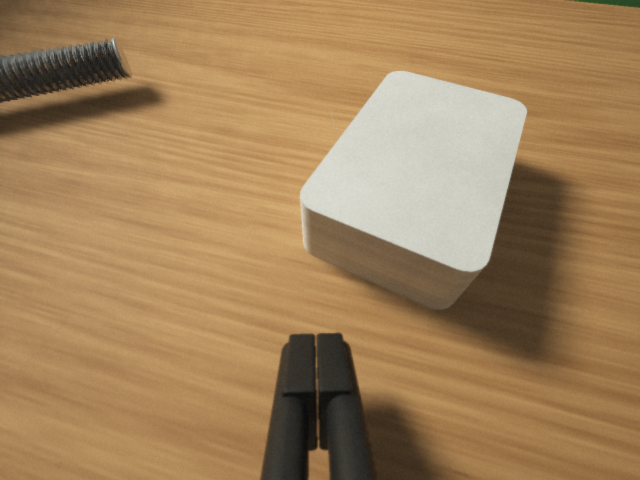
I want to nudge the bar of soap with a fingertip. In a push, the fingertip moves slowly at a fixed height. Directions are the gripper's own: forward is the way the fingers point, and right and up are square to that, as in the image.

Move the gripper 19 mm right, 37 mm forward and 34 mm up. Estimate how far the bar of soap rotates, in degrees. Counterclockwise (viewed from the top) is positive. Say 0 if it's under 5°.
-6
